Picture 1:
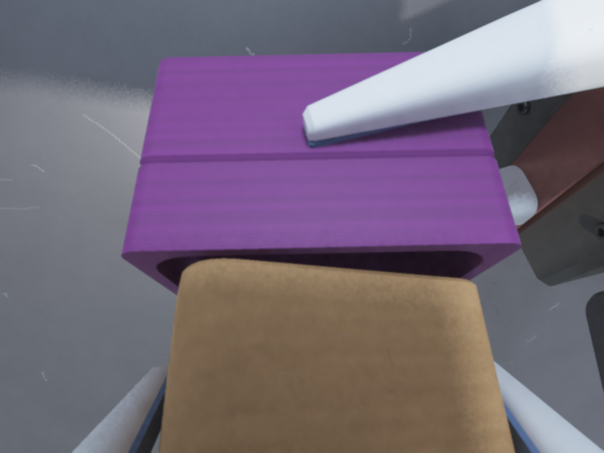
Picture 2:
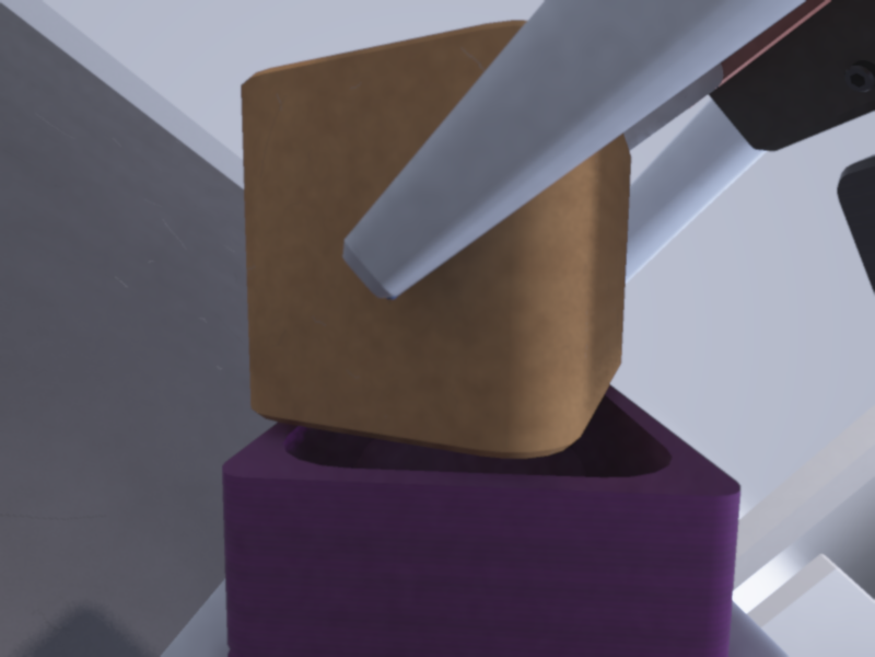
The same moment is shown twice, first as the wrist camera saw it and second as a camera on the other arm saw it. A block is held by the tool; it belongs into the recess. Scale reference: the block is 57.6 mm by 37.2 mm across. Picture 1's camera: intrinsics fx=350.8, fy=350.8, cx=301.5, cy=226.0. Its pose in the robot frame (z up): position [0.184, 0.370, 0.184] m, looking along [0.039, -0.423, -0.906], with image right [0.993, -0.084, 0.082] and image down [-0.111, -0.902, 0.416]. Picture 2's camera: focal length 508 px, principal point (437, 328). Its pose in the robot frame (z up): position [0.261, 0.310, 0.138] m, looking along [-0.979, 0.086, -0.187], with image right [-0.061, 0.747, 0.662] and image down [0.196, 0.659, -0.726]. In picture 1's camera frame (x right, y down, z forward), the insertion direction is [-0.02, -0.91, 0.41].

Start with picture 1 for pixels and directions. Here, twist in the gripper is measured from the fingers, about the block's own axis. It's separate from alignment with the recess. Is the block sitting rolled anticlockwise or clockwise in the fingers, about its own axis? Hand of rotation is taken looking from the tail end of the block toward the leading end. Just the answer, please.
Clockwise

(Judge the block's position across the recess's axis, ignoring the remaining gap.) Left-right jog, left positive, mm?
0.6 mm

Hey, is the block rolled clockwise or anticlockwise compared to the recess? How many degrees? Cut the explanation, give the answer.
21.0° clockwise

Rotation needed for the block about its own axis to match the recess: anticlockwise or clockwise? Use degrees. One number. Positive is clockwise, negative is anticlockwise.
-21.0

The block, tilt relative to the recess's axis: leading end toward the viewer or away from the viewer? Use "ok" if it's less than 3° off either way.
ok

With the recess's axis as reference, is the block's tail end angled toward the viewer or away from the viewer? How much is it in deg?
0.3° away

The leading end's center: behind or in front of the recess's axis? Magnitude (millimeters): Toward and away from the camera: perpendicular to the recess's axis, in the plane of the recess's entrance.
0.1 mm in front

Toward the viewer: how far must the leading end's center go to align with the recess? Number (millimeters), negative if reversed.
-0.1
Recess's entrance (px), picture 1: (317, 284)
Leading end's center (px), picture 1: (320, 293)
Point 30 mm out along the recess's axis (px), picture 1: (323, 445)
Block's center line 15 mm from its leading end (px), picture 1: (324, 368)
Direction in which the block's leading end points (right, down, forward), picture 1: [-0.03, -0.92, 0.40]
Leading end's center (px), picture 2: (472, 381)
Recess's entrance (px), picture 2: (471, 394)
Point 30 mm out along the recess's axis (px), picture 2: (476, 185)
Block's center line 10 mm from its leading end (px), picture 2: (474, 313)
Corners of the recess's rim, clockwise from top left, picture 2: (254, 464), (375, 358), (568, 363), (704, 481)
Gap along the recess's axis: 2.0 mm
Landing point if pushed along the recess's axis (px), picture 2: (472, 395)
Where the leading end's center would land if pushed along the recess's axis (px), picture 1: (320, 283)
